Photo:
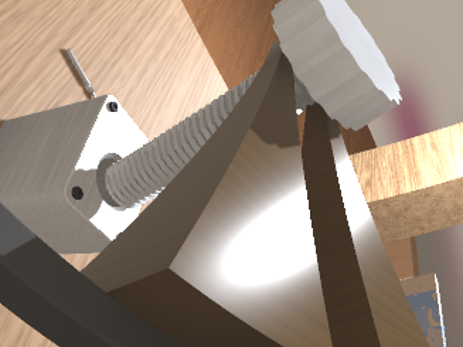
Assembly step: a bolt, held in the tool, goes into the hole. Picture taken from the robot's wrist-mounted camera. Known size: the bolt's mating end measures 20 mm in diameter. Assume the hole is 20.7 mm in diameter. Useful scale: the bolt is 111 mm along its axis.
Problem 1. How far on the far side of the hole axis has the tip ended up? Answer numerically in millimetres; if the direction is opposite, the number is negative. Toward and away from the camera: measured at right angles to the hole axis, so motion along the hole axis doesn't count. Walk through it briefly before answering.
Tip at (122, 186), hole at (116, 181)
Gap along the axis ≈ 5.4 mm
Pushed straight in, it lands at (112, 188)
Its miss has a component of 5.1 px towards the camera
Scale that way ≈ 1.52 px/mm
Offset = 5.1 / 1.52 = 3.4 mm
Final answer: -3.4
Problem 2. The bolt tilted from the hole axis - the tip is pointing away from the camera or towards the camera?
away
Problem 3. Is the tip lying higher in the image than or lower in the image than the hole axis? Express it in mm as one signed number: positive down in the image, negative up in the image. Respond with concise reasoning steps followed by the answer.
Tip at (122, 186), hole at (116, 181)
Gap along the axis ≈ 5.4 mm
Pushed straight in, it lands at (112, 188)
Its miss has a component of 5.9 px down in the image
Scale that way ≈ 2.46 px/mm
Offset = 5.9 / 2.46 = 2.4 mm
Final answer: 2.4
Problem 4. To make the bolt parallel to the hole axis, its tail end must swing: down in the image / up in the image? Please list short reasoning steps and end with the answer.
Tip at (122, 186)
50 mm back along its center line: (214, 132)
If it were straight, that would be at (233, 167)
The difference has a component of 37.7 px up in the image
At about 2.82 px/mm, that's 37.7 / 2.82 = 13.4 mm
Its tail end leans asin(13.4 / 50) = 16° that way, so its tip points down in the image
Final answer: down
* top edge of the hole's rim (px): (111, 157)
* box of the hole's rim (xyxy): [99, 157, 131, 206]
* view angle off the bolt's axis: 49 deg
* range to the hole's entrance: 21.5 cm
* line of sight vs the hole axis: 52 deg
